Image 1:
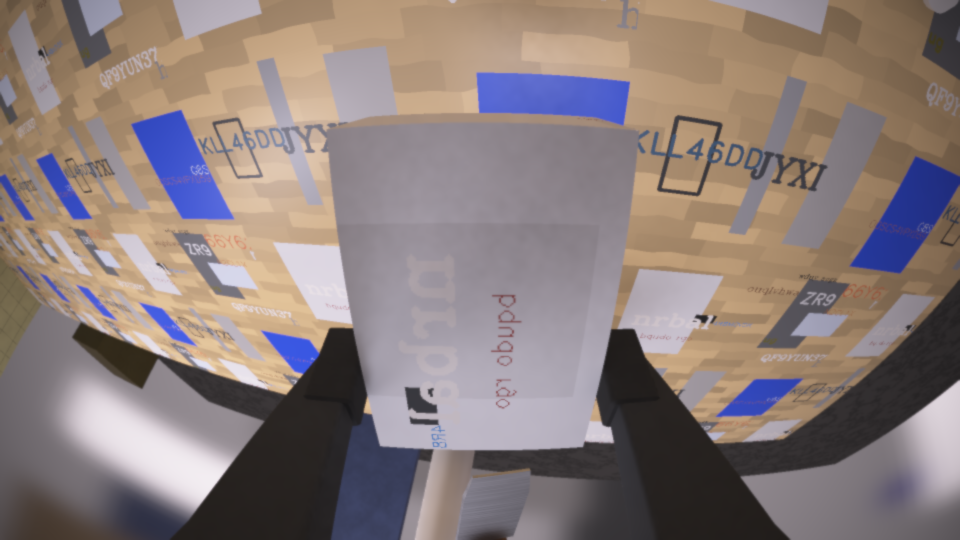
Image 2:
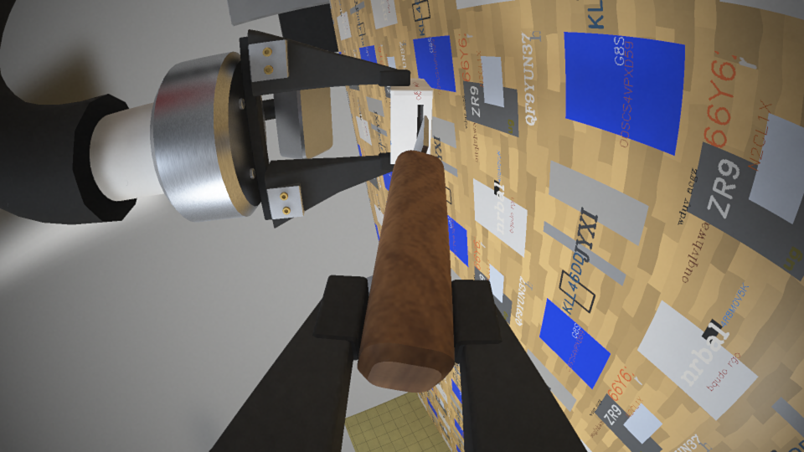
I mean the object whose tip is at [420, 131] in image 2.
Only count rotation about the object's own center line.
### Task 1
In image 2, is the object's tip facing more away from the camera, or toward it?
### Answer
Away
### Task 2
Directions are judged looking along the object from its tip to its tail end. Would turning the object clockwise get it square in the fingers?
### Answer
Yes
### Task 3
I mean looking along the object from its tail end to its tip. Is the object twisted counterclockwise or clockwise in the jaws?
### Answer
Clockwise
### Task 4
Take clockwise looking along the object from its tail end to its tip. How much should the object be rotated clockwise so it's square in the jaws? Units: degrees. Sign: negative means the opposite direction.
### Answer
-14.5
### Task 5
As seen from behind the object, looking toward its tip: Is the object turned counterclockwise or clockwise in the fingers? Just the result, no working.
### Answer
Clockwise
